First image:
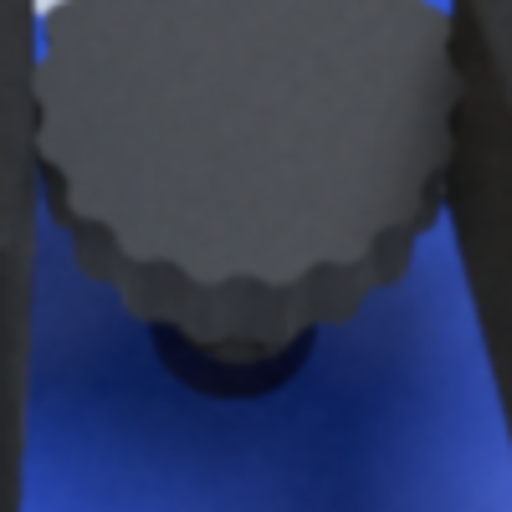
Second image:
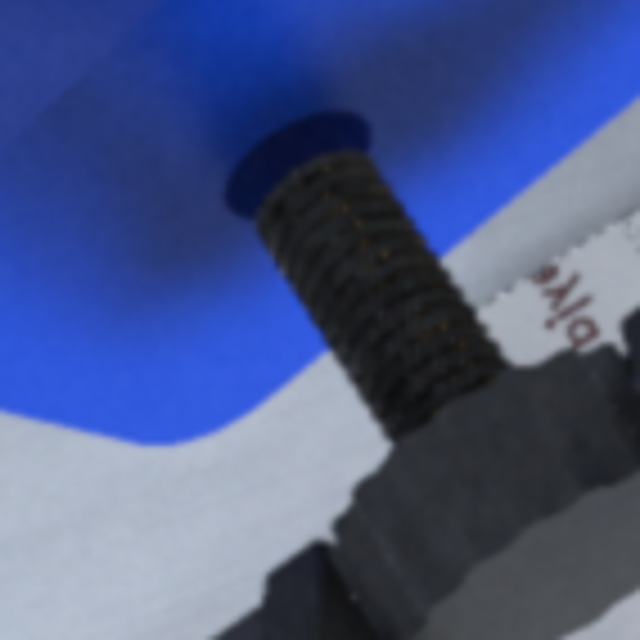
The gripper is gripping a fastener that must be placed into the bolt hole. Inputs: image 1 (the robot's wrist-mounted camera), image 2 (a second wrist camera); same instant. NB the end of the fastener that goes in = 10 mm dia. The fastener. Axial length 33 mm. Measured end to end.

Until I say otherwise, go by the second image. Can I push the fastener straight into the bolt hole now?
Not yet. Swing the fastener's tail end 2° left, pivoting on its tip. Shift the fastener 0.0010 m toward the camera. Then guide it straight in.
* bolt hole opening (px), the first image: (233, 320)
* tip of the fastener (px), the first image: (240, 296)
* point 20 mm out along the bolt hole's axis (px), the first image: (249, 206)
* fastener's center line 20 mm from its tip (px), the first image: (243, 178)
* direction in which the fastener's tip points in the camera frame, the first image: [0.04, 0.50, 0.87]
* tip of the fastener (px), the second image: (314, 196)
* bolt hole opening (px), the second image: (298, 166)
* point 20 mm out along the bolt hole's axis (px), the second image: (434, 394)
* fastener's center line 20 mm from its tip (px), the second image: (460, 419)
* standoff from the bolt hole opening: 0.0021 m
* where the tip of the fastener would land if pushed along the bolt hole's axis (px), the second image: (300, 173)
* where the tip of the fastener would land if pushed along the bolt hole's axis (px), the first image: (238, 307)
